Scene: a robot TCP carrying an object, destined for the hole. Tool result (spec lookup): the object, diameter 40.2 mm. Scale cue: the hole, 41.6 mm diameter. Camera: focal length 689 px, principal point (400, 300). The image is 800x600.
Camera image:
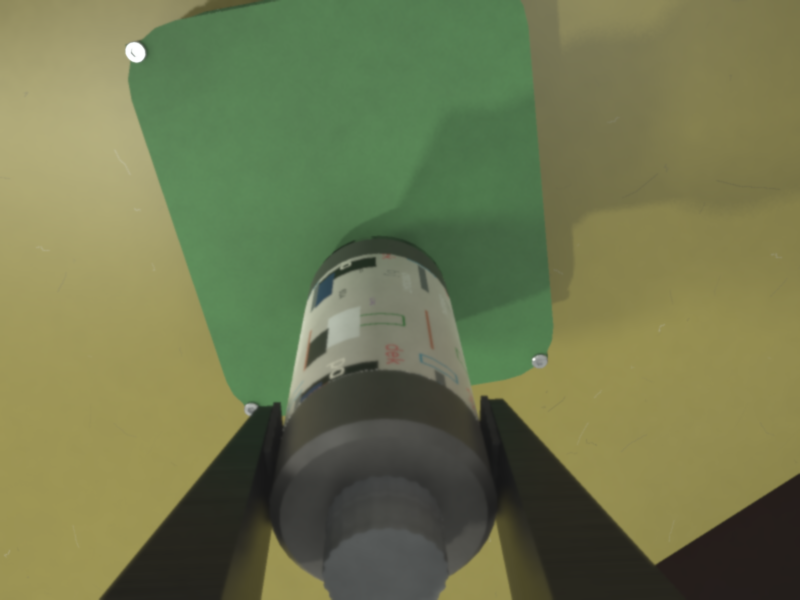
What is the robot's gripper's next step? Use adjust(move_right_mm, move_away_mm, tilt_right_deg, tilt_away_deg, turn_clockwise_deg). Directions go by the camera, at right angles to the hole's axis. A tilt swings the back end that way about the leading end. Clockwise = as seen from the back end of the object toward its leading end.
adjust(0.3, 4.7, 0, 0, 0)
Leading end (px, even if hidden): (378, 301)
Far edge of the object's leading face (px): (379, 355)
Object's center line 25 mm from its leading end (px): (379, 344)
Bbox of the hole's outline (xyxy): [311, 235, 447, 358]
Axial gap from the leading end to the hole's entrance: 11.1 mm
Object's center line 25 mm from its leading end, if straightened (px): (379, 344)
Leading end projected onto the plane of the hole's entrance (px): (378, 285)
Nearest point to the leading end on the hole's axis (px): (379, 316)
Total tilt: 0°
